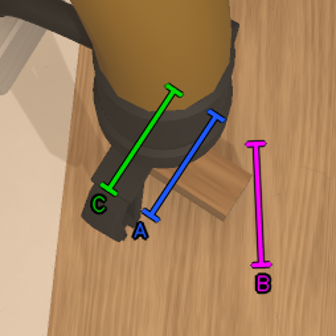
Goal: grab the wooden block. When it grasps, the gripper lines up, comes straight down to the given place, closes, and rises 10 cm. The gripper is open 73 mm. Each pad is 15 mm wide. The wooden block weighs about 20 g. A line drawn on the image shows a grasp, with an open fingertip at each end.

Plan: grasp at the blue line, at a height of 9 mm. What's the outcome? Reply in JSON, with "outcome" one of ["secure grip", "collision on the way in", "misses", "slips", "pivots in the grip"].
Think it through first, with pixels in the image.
Open fingertips: (150, 215) and (216, 115)
Way in: clear.
The fingers overlap it by 11 mm from their tips.
Width at the pads: 28 mm
Once gripped, the pads press on it head-on.
Weight: about 20 g
Center of mass: (197, 172), 9 mm horizontally from the middle of where it's gripped
The pads can hold that.
Answer: {"outcome": "secure grip"}
